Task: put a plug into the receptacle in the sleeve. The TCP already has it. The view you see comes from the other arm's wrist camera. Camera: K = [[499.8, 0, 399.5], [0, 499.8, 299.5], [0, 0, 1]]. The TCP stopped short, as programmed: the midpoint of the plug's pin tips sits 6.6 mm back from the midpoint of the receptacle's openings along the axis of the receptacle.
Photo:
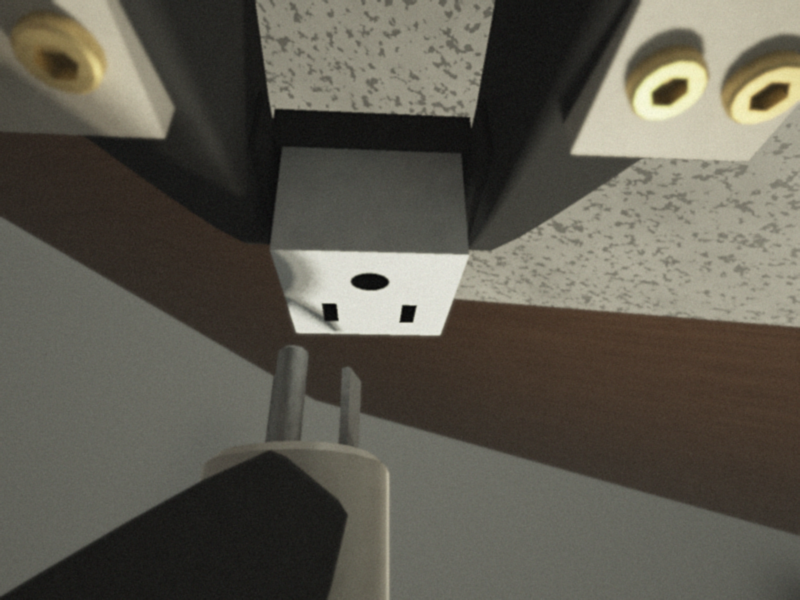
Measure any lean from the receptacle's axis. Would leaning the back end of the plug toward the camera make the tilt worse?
Yes
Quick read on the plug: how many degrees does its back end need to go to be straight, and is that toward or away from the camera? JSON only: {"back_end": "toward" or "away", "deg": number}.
{"back_end": "away", "deg": 6}
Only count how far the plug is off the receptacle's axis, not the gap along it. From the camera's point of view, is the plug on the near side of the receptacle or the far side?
The far side.
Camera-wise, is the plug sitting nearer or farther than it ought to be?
farther
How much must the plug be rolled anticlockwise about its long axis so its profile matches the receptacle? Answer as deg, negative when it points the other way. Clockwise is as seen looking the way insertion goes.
-16
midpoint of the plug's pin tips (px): x=307, y=365
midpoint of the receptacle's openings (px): x=369, y=299
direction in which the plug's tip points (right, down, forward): [-0.01, -0.85, 0.53]
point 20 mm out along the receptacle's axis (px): x=366, y=430
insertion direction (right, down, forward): [-0.01, -0.90, 0.44]
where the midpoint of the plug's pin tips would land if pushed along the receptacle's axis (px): x=310, y=329
